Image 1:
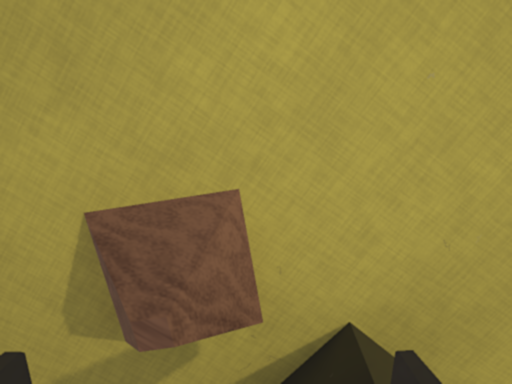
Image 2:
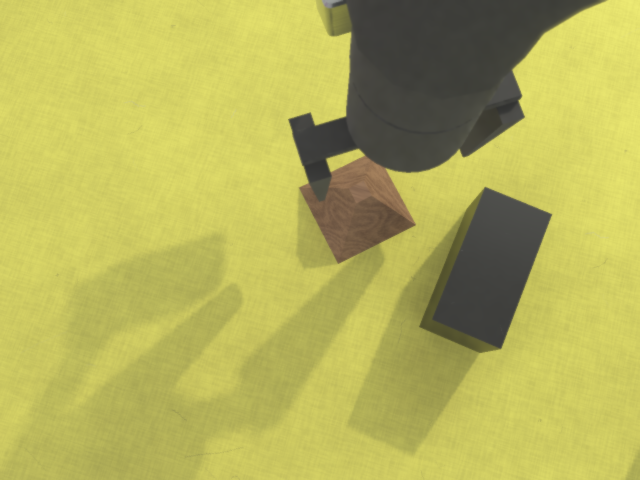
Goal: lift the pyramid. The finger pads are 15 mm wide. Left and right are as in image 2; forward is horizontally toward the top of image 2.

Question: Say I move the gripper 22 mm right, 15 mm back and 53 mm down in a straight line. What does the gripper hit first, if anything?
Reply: The pyramid
